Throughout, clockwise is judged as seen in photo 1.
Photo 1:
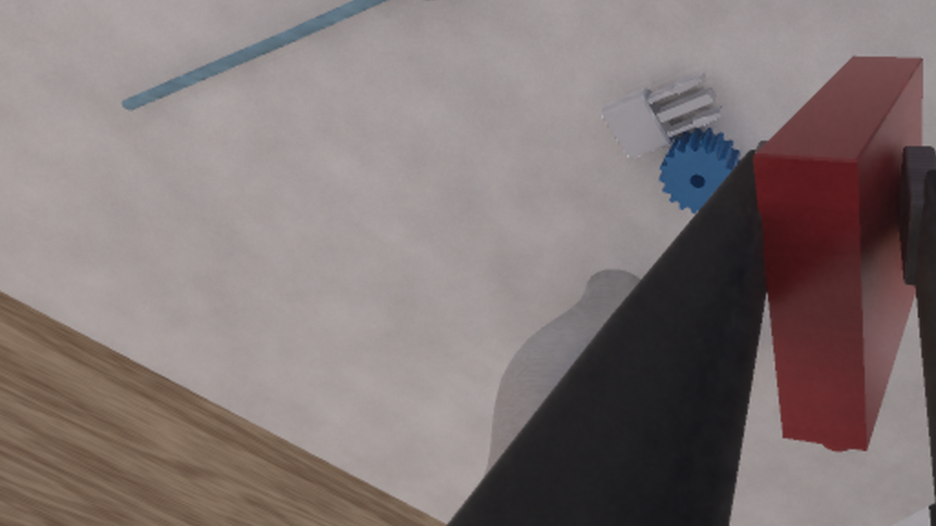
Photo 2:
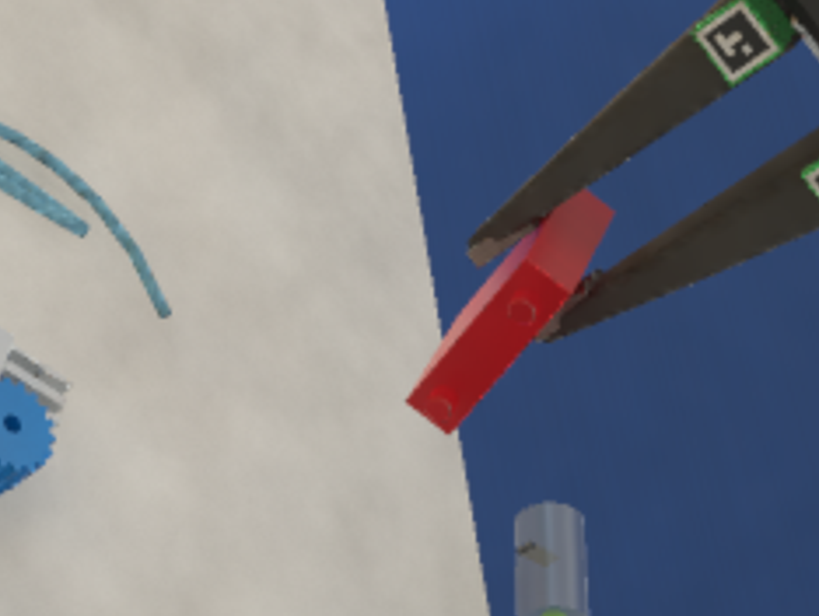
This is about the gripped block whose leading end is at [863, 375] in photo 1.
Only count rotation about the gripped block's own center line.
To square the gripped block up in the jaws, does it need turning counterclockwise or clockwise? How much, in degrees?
14 degrees counterclockwise
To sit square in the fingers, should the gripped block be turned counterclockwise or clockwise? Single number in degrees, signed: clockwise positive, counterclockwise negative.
-14
